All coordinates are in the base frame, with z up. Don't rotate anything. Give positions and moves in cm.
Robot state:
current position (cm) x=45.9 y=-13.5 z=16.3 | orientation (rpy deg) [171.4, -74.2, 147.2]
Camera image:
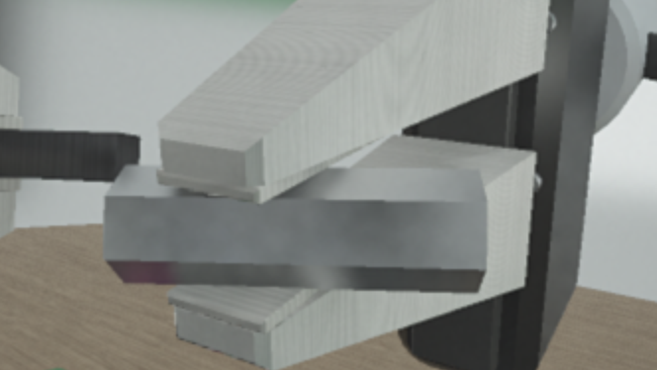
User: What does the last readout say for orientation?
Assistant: [171.4, -74.2, 147.2]
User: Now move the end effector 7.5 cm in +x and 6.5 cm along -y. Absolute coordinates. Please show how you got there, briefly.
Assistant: Now at x=45.9 y=-13.5 z=16.3
Move by x=7.5 y=-6.5 z=0.0
x: 45.9 + 7.5 = 53.4
y: -13.5 - 6.5 = -20.0
z: 16.3 + 0.0 = 16.3
Final answer: x=53.4 y=-20.0 z=16.3
